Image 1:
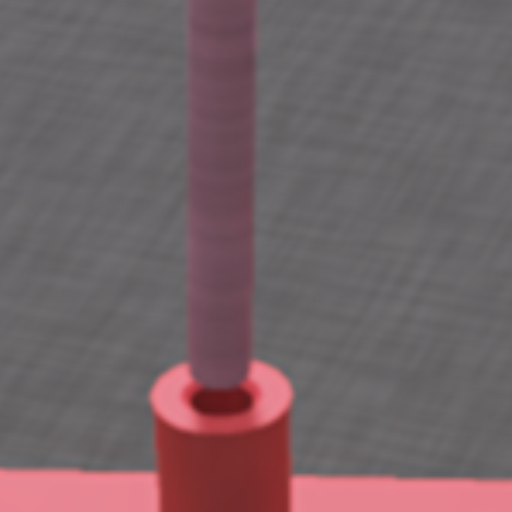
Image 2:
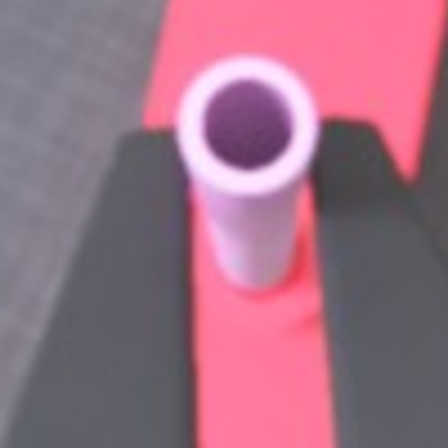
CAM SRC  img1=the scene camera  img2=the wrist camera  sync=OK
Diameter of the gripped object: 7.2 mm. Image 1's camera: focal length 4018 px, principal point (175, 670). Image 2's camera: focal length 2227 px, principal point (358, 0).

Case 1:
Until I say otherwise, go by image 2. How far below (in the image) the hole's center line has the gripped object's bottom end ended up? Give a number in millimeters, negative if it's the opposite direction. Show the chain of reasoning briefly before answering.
Tip at (255, 254), hole at (262, 255)
Gap along the axis ≈ 2.9 mm
Pushed straight in, it lands at (256, 255)
Its miss has a component of 0.4 px toward the bottom of the picture
Scale that way ≈ 9.83 px/mm
Offset = 0.4 / 9.83 = 0.0 mm
Answer: 0.0
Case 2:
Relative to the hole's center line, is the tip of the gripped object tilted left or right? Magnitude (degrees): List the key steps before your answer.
Tip at (255, 254)
50 mm back along its center line: (253, 214)
If it were straight, that would be at (242, 236)
The difference has a component of 10.8 px right
At about 12.68 px/mm, that's 10.8 / 12.68 = 0.9 mm
Its tail end leans asin(0.9 / 50) = 1° that way, so its tip points left
Answer: Left, 1°
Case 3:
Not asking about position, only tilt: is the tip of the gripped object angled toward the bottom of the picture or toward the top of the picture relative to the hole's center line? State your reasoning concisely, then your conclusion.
Tip at (255, 254)
50 mm back along its center line: (253, 214)
If it were straight, that would be at (242, 236)
The difference has a component of 21.8 px toward the top of the picture
At about 12.72 px/mm, that's 21.8 / 12.72 = 1.7 mm
Its tail end leans asin(1.7 / 50) = 2° that way, so its tip points toward the bottom of the picture
Answer: Down
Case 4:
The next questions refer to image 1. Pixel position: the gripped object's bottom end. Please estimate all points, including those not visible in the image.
(219, 370)
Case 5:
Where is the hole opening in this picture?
(221, 395)
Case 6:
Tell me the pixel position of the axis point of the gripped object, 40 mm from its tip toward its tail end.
(222, 49)
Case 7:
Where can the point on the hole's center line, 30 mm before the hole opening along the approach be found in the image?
(213, 158)
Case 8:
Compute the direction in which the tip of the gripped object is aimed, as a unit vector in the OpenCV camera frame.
[0.00, 0.79, 0.61]
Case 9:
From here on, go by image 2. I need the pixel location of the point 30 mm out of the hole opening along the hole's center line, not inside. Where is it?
(256, 245)
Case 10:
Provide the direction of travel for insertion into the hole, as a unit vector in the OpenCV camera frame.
[-0.02, 0.14, 0.99]
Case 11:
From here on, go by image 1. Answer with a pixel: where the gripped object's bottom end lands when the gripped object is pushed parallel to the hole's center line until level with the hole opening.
(220, 392)
